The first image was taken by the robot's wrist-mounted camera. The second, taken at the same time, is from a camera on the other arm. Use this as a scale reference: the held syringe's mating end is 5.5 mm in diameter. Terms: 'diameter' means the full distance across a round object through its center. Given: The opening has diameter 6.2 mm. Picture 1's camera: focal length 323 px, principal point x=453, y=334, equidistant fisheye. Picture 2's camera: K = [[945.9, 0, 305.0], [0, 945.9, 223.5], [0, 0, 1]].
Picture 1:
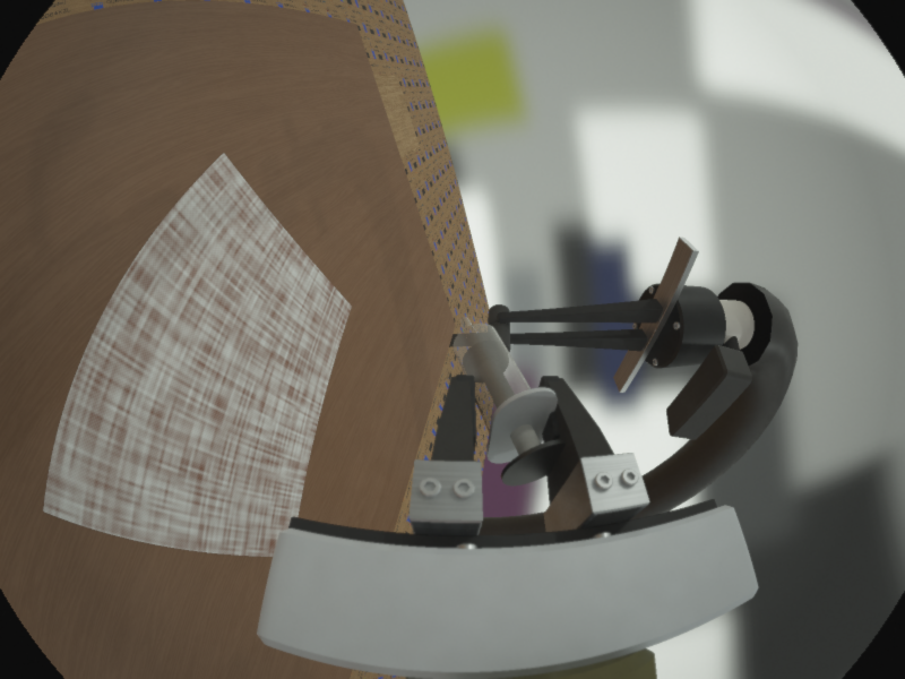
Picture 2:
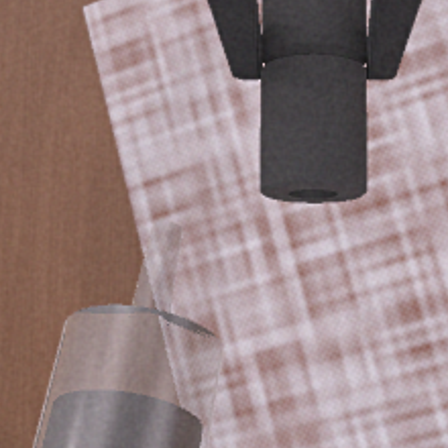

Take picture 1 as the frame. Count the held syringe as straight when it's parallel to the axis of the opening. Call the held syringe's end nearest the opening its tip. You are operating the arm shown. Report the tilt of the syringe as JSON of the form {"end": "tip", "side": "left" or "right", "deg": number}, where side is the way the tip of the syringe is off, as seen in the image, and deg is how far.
{"end": "tip", "side": "left", "deg": 22}

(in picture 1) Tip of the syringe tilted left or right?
Left

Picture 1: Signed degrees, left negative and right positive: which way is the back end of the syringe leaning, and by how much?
+22°

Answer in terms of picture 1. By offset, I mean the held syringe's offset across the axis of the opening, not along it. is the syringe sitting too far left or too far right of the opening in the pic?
too far left

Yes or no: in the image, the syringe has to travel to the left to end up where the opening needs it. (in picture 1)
No

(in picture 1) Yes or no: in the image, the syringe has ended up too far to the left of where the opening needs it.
Yes

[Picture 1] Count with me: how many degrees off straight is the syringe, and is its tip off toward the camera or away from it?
5 degrees, away from the camera.

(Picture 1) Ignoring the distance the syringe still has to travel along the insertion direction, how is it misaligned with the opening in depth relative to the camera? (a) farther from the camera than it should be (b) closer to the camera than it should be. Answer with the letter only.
b

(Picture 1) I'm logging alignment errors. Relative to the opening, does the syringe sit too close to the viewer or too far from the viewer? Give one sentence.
It sits too close to the viewer.

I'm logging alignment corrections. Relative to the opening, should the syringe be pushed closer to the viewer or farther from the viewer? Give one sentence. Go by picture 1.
It should be pushed farther from the viewer.
